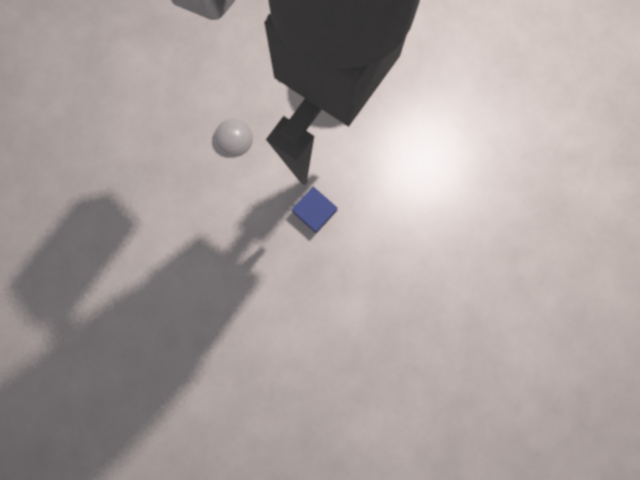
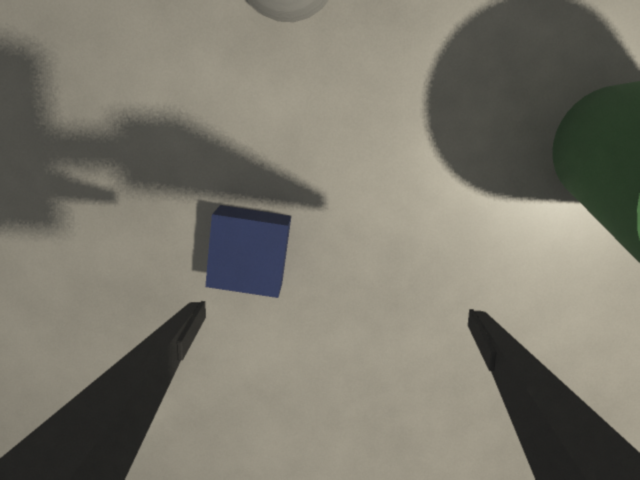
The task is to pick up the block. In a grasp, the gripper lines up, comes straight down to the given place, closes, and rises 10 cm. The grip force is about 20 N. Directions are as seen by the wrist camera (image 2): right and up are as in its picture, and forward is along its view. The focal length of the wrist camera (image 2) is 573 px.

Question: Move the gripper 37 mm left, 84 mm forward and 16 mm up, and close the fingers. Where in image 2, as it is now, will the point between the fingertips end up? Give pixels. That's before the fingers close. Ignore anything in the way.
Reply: (245, 250)

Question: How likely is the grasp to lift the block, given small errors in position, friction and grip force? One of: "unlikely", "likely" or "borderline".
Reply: likely
